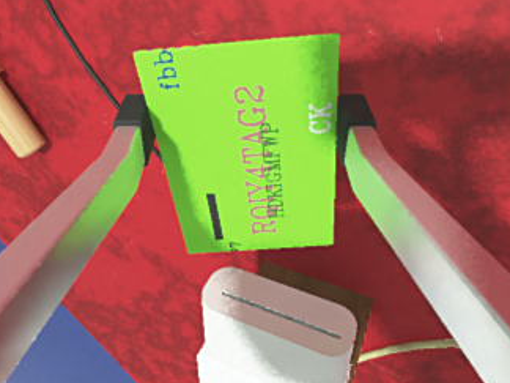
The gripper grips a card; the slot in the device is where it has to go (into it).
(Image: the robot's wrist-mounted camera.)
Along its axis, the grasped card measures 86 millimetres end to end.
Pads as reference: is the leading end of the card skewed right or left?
Right

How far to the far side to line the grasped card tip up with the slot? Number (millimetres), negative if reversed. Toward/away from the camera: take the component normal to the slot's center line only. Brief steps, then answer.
Leading end at [259, 248], slot at [278, 313]
Gap along the axis ≈ 45.3 mm
Pushed straight in, it lands at [258, 322]
Its miss has a component of 10.3 px to the near side
Scale that way ≈ 2.03 px/mm
Offset = 10.3 / 2.03 = 5.1 mm
Answer: +5.1

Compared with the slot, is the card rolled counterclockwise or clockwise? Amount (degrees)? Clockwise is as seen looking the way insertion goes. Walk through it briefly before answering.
Across its leading end, its midline runs from [192, 252] to [328, 244]
Matched to the slot, that would run from [200, 230] to [326, 268]
So it's rolled about 24° counterclockwise
Answer: 24 deg counterclockwise

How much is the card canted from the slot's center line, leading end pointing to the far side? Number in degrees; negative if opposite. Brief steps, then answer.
Leading end at [259, 248]
50 mm back along its center line: [247, 147]
If it were straight, that would be at [262, 137]
The difference has a component of 9.2 px to the near side
At about 1.82 px/mm, that's 9.2 / 1.82 = 5.1 mm
Its rear end leans asin(5.1 / 50) = 6° that way, so its leading end points to the far side
Answer: +6

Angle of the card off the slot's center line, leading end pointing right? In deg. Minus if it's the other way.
+5

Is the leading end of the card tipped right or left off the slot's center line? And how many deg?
5 deg right

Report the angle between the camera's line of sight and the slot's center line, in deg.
36

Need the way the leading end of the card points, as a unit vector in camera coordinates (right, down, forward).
[0.10, 0.78, 0.62]
